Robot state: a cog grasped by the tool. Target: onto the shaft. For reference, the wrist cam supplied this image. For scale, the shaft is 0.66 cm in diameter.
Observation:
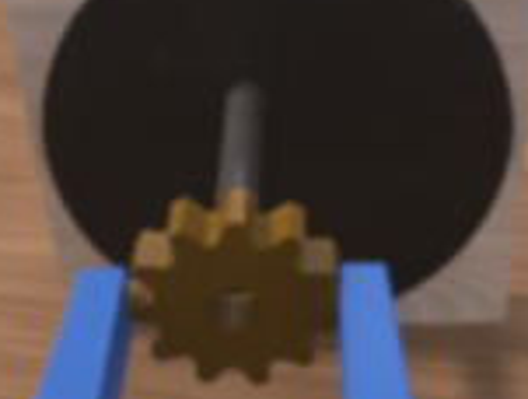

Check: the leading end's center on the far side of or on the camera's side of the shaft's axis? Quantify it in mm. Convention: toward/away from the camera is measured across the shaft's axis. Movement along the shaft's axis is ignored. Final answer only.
camera's side, 2.9 mm
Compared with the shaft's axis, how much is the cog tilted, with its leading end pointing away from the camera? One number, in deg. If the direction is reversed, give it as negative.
0.0
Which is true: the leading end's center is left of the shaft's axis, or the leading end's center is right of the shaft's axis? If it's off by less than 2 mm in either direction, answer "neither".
neither
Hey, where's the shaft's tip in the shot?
(237, 204)
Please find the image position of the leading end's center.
(236, 275)
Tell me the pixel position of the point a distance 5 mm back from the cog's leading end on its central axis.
(234, 297)
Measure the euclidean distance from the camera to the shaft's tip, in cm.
17.7 cm
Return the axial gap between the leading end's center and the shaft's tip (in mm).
21.5 mm
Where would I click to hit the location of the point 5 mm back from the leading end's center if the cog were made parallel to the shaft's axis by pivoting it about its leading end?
(234, 297)
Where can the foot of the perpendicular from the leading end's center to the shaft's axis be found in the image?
(230, 290)
